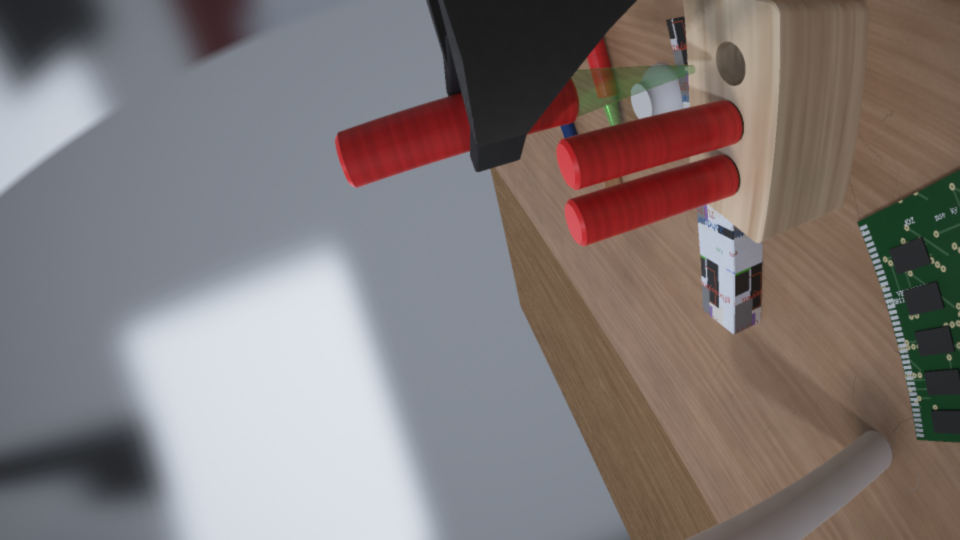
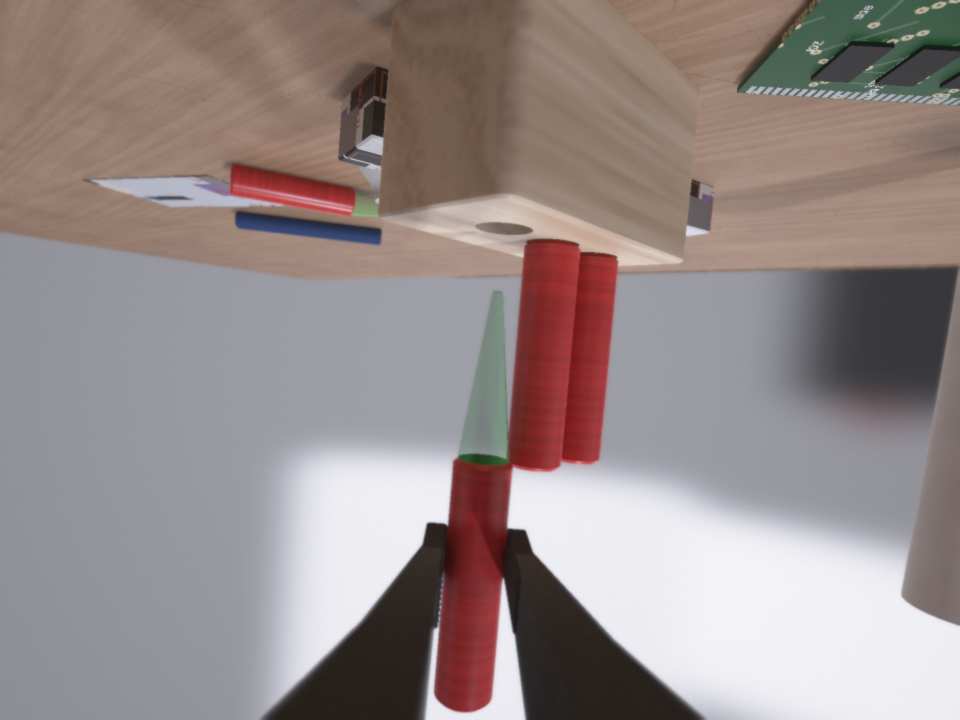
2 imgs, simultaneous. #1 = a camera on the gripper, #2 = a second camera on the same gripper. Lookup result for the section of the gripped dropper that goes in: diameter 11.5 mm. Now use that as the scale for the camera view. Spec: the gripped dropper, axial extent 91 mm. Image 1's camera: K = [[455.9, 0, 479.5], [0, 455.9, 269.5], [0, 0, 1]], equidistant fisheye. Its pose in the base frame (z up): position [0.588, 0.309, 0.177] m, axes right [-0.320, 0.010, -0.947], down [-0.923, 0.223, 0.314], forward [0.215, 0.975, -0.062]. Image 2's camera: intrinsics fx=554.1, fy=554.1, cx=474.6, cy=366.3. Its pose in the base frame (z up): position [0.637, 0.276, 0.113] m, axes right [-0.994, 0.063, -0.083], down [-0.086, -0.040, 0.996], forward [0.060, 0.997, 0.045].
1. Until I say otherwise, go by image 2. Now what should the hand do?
It's lined up and straight, so slide it straight in.
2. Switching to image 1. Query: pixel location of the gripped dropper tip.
(692, 69)
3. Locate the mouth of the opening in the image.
(730, 63)
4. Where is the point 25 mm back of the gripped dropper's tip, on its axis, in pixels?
(612, 84)
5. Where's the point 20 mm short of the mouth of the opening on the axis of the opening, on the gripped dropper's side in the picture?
(674, 73)
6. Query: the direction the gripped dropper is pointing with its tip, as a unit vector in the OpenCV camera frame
[0.95, -0.31, 0.06]
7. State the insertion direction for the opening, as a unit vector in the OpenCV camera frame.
[0.95, -0.31, 0.06]
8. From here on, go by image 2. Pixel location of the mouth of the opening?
(504, 228)
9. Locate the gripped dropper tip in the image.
(497, 291)
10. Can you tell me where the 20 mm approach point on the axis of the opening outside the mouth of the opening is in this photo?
(496, 320)
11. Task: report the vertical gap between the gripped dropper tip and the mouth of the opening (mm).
13.7
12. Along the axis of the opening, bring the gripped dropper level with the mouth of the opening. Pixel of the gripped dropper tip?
(503, 228)
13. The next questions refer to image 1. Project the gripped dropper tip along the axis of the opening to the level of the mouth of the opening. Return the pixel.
(730, 62)
